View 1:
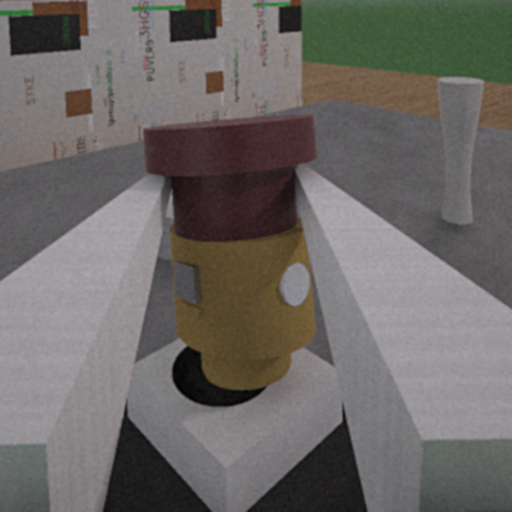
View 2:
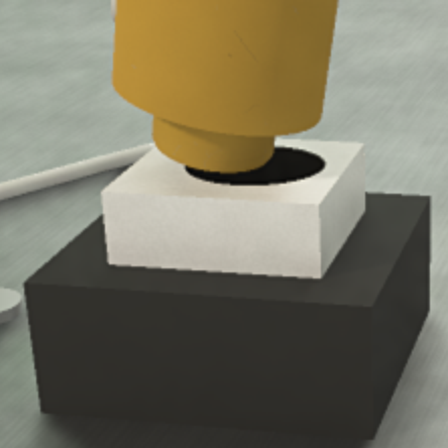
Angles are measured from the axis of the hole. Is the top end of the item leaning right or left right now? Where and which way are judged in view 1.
Left

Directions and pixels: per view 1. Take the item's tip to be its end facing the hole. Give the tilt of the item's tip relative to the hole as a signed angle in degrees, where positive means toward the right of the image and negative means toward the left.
+3°

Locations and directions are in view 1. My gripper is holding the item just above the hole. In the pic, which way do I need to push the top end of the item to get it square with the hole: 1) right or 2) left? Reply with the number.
1

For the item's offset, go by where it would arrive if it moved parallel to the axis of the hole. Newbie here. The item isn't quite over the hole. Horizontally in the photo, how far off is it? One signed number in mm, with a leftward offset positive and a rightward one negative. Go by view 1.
-8 mm

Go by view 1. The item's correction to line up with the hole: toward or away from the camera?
Away

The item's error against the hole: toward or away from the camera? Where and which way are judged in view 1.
Toward

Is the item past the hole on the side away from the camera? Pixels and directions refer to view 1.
No

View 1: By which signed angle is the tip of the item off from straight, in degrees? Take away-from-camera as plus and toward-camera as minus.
-12°

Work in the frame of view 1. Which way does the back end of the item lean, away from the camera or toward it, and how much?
Away from the camera, 12 degrees.
